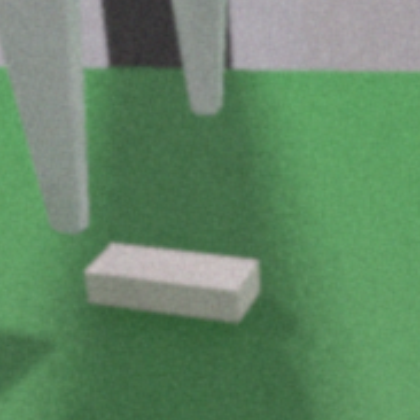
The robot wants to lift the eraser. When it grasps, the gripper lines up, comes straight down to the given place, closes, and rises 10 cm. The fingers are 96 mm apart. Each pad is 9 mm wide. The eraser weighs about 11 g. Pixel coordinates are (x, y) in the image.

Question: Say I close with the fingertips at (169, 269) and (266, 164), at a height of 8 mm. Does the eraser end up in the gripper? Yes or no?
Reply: No
